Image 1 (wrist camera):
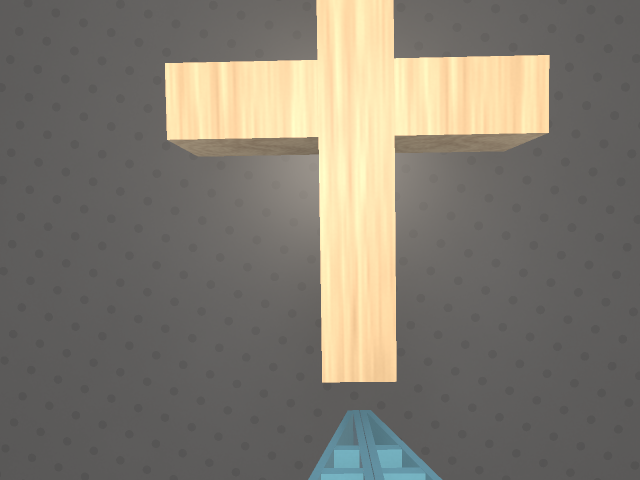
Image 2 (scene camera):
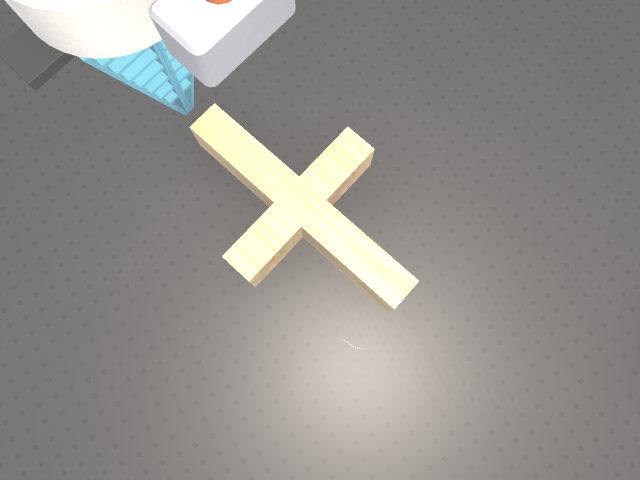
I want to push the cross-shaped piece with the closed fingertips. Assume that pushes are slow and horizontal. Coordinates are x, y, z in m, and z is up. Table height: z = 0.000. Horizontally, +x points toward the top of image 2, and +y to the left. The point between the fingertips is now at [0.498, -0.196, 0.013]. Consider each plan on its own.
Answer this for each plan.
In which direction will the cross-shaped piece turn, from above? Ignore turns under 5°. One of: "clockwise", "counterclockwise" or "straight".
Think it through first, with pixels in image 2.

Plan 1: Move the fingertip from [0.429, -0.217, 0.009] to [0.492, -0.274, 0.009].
Center of mass: [301, 207]
Path: [211, 213] to [307, 116]
Looking along the push, its line passes 0.039 m left of the center of mass.
Pushing on the left turns it clockwise.
Answer: clockwise

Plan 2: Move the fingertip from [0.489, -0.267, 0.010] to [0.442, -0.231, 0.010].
Center of mass: [301, 207]
Path: [295, 120] to [234, 192]
Looking along the push, its line passes 0.039 m right of the center of mass.
Pushing on the right turns it counterclockwise.
Answer: counterclockwise

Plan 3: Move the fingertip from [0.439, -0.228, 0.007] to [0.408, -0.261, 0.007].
Center of mass: [301, 207]
Path: [230, 198] to [284, 246]
Looking along the push, its line passes 0.023 m right of the center of mass.
Pushing on the right turns it counterclockwise.
Answer: counterclockwise

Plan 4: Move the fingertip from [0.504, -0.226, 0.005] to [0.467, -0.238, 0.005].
Center of mass: [301, 207]
Path: [233, 102] to [249, 156]
Looking along the push, its line passes 0.021 m right of the center of mass.
Pushing on the right turns it counterclockwise.
Answer: counterclockwise

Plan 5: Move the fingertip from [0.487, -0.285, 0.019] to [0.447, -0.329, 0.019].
Center of mass: [301, 207]
Path: [324, 117] to [398, 178]
Looking along the push, its line passes 0.051 m left of the center of mass.
Pushing on the left turns it clockwise.
Answer: clockwise

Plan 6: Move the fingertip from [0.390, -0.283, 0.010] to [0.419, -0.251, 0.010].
Center of mass: [301, 207]
Path: [320, 275] to [267, 228]
Looking along the push, its line passes 0.022 m left of the center of mass.
Pushing on the left turns it clockwise.
Answer: clockwise
